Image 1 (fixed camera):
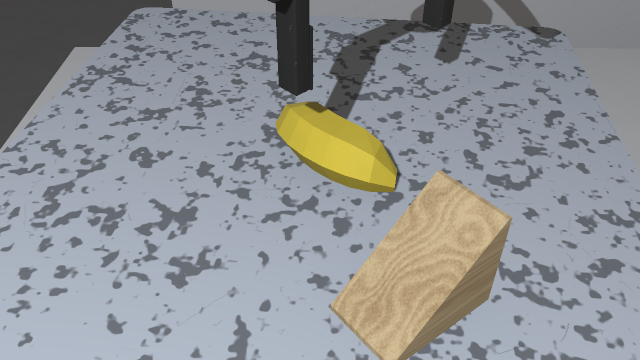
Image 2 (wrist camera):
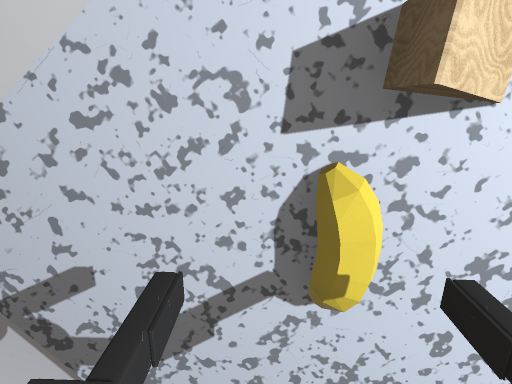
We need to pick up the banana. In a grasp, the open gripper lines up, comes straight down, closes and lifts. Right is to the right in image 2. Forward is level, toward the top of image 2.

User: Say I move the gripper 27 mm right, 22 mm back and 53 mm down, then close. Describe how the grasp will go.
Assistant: It's held firmly, and lifts cleanly.

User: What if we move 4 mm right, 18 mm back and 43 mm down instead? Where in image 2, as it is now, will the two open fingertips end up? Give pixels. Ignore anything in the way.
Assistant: [216, 266] and [398, 271]

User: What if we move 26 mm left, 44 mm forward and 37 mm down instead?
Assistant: [142, 153] and [355, 156]
